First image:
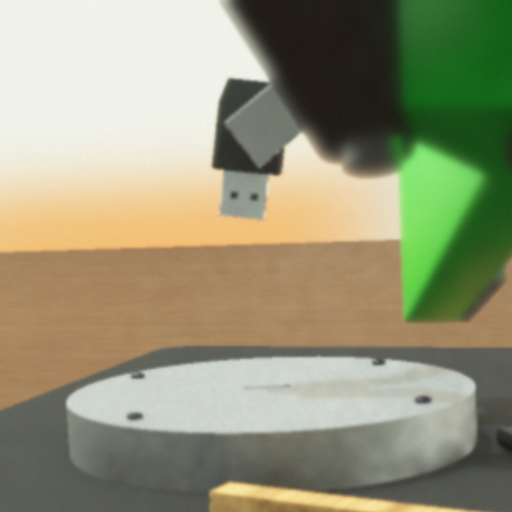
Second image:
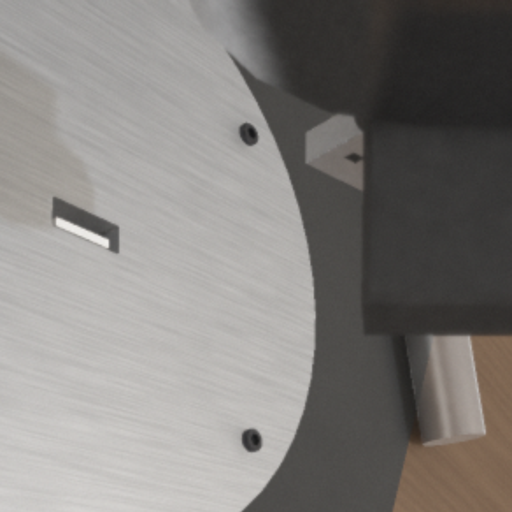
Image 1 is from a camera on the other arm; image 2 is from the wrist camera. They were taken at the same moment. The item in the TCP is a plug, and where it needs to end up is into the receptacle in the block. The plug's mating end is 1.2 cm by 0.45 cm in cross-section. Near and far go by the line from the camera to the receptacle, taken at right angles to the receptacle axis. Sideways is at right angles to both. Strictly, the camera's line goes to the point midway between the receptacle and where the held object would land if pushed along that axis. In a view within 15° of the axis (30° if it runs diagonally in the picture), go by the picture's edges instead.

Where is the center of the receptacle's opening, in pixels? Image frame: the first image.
(267, 387)

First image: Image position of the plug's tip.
(241, 218)

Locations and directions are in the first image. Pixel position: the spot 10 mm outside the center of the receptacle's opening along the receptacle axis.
(266, 350)

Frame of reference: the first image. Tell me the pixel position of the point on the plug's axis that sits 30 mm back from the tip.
(253, 102)

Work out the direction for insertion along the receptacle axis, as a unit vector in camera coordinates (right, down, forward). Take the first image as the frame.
[0.05, 0.98, 0.18]

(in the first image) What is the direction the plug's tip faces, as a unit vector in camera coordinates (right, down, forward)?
[-0.10, 0.99, 0.13]

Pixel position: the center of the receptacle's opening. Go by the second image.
(86, 225)

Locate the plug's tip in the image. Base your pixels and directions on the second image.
(339, 165)

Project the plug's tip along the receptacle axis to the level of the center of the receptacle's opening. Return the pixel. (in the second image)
(111, 263)

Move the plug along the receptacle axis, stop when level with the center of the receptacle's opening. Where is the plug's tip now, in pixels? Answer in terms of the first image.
(248, 385)

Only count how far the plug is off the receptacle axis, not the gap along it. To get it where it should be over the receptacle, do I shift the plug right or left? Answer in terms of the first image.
right

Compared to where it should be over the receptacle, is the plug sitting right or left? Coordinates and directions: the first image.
left

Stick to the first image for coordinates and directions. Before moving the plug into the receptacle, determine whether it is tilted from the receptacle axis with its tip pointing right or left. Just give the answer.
Left

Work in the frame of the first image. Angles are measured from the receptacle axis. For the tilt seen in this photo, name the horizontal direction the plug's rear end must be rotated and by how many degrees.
Left, 9°

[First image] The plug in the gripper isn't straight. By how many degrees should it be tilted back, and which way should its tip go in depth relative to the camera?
3°, tip away from the camera

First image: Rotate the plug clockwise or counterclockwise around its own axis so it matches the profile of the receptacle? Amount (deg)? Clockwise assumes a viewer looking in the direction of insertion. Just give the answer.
Counterclockwise, 1 deg

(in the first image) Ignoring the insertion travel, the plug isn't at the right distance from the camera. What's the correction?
Bring it closer to the camera.

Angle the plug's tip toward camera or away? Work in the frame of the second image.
toward

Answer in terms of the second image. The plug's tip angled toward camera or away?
away

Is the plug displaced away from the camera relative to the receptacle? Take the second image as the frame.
Yes

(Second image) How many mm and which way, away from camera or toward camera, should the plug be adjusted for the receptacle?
1 mm toward the camera.
